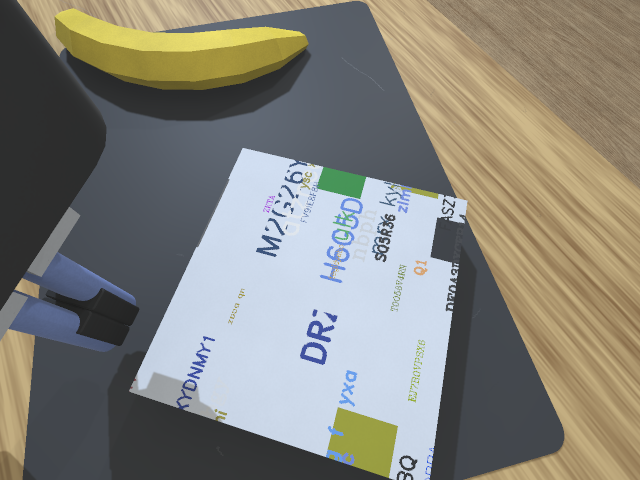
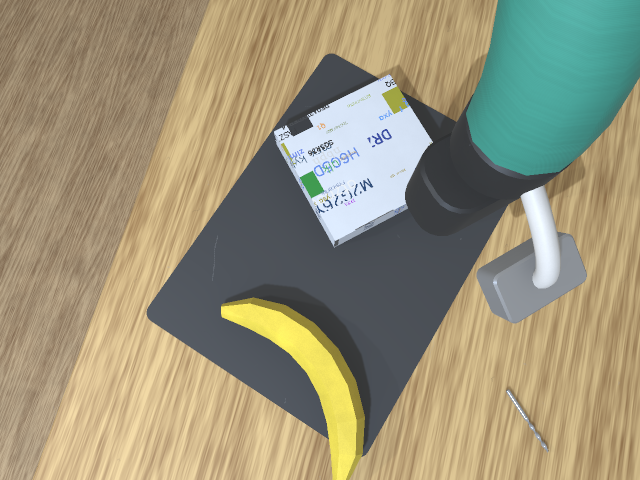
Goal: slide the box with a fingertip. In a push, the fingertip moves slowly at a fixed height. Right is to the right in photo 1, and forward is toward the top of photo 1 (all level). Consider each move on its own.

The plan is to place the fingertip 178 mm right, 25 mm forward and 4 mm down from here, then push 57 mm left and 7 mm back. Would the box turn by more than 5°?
No

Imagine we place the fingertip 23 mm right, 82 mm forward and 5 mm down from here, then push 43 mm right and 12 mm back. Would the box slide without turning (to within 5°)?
No.

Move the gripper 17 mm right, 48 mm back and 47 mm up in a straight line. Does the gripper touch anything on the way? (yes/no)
no

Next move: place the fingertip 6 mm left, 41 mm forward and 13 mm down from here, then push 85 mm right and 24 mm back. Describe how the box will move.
It slides along with almost no turn.

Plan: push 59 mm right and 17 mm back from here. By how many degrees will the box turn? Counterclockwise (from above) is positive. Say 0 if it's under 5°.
20

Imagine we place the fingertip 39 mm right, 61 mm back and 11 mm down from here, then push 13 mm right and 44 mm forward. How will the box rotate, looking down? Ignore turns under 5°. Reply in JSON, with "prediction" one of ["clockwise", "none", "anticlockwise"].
{"prediction": "clockwise"}
